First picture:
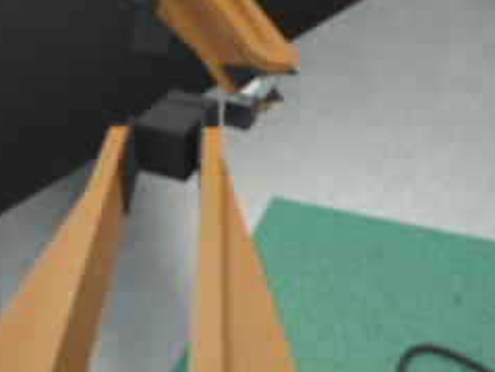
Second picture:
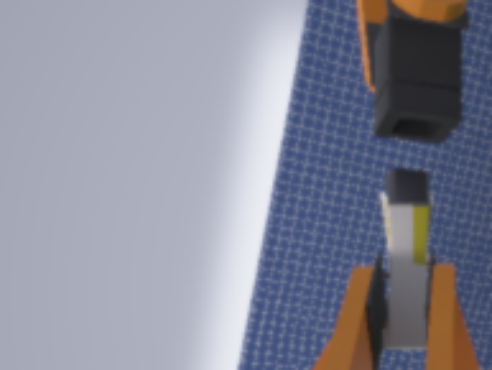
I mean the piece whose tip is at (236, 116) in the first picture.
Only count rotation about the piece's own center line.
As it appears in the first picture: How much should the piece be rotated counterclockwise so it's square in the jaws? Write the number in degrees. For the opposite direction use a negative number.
-15
